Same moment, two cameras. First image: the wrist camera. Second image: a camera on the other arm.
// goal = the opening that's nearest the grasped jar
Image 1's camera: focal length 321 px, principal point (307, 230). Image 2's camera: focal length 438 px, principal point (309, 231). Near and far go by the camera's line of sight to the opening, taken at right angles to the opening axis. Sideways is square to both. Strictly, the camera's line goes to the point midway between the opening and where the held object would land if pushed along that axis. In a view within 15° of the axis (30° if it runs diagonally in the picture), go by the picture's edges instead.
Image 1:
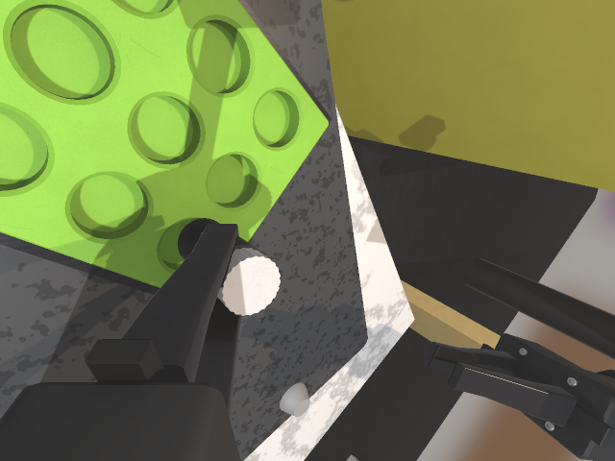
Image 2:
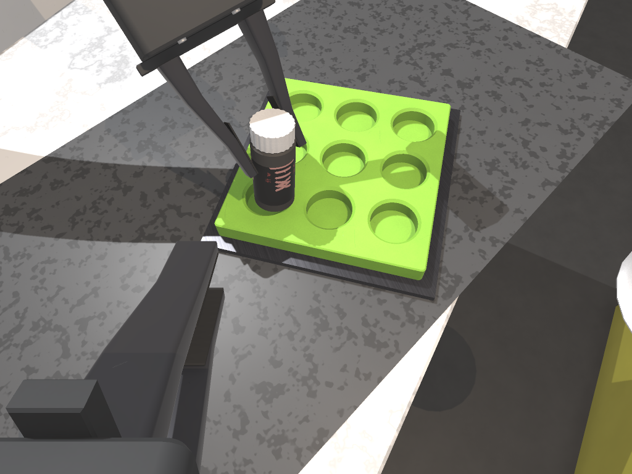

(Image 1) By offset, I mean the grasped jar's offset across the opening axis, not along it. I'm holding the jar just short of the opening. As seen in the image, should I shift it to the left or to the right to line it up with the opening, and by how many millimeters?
To the left, 7.3 mm

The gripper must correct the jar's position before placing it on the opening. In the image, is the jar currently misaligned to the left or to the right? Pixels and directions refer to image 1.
To the right

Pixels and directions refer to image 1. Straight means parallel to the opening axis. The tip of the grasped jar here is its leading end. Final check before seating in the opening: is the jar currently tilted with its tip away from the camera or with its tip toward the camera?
It is tilted with its tip 8° away from the camera.

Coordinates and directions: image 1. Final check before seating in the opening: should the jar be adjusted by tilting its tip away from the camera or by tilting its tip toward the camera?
It should be adjusted by tilting its tip 8° toward the camera.

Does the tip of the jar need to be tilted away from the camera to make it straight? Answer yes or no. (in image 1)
no
